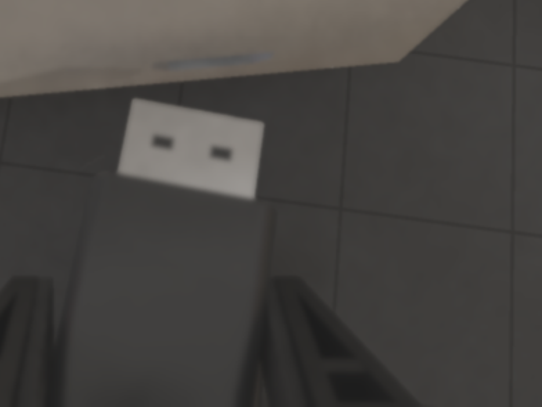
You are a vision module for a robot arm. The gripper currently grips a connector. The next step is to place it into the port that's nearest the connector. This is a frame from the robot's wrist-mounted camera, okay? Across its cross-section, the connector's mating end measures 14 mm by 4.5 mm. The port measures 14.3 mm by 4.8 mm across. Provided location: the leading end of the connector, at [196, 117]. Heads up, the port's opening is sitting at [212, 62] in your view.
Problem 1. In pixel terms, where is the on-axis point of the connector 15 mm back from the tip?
[173, 255]
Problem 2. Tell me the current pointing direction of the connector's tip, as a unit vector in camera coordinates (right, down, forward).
[0.18, -0.87, 0.46]
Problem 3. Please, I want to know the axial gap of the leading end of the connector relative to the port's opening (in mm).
8 mm
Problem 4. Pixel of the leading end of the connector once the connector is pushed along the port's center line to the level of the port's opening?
[188, 47]
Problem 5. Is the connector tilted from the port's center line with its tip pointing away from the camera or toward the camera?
Away
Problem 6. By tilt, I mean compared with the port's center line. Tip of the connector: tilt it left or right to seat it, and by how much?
Left by 15°
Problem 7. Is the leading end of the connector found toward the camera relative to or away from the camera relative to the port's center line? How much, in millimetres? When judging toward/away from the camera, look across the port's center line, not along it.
Toward, 8 mm
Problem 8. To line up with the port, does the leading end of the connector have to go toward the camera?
No
